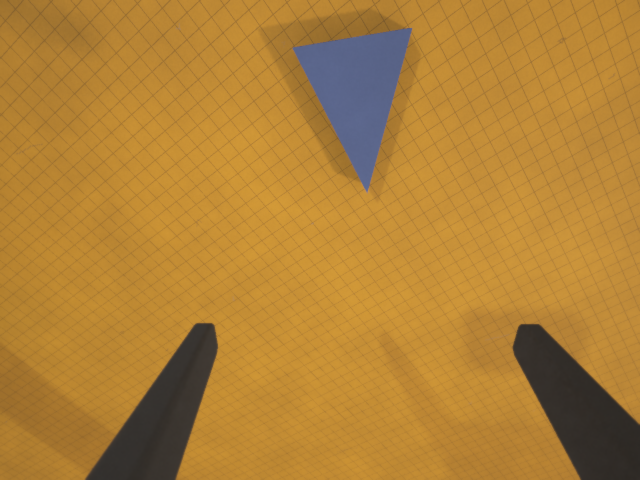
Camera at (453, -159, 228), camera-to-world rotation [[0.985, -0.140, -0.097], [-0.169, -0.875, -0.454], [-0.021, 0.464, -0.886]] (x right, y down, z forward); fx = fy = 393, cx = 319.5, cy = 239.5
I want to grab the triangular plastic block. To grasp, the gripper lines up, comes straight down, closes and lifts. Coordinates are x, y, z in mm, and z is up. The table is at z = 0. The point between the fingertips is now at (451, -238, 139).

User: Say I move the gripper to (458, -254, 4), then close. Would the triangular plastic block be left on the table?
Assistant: Yes

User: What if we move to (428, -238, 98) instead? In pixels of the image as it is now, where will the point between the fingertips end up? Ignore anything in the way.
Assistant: (296, 271)

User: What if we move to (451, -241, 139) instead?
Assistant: (365, 343)

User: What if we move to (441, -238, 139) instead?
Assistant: (331, 340)

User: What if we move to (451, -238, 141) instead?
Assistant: (364, 339)
